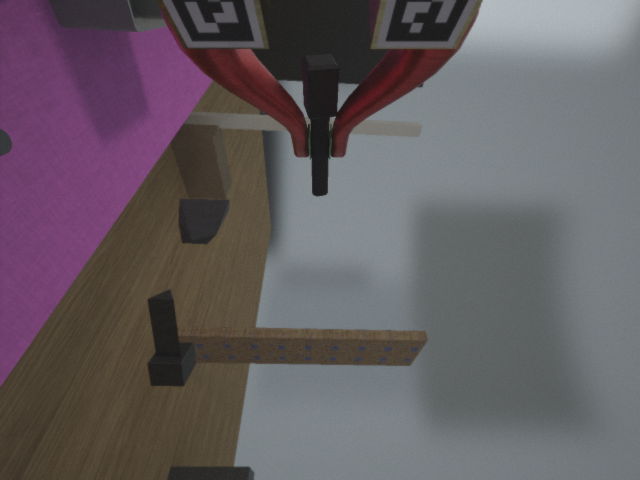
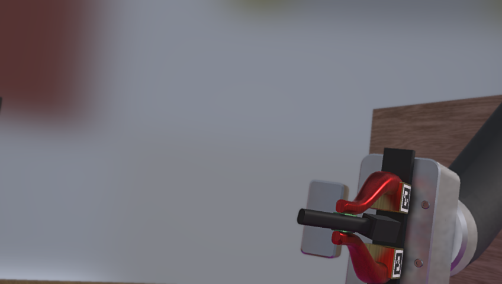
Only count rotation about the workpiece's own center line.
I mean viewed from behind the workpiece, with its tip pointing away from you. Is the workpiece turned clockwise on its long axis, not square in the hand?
no
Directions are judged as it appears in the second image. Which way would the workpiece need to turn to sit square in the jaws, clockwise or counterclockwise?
counterclockwise
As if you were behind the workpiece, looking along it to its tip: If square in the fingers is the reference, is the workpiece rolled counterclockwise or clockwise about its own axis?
counterclockwise
